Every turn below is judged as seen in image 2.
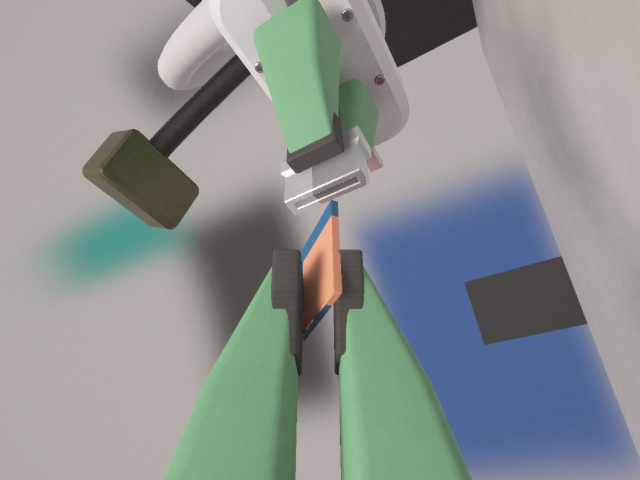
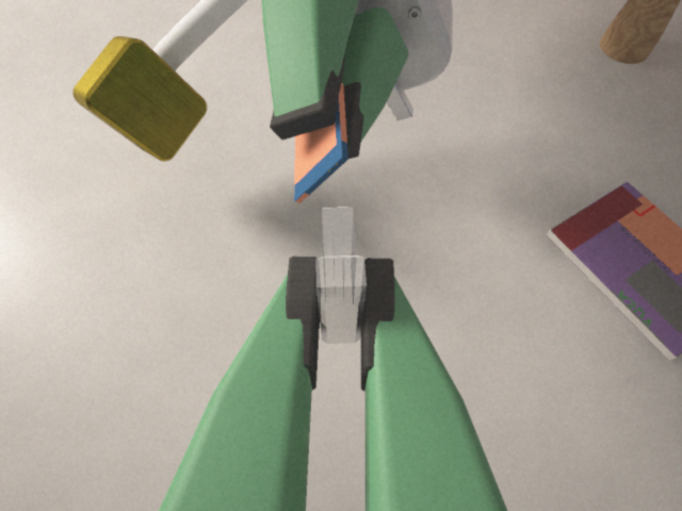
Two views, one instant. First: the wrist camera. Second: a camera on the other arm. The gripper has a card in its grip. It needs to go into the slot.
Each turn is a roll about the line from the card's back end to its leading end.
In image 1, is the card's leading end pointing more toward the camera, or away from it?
away
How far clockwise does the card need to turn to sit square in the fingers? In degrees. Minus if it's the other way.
23
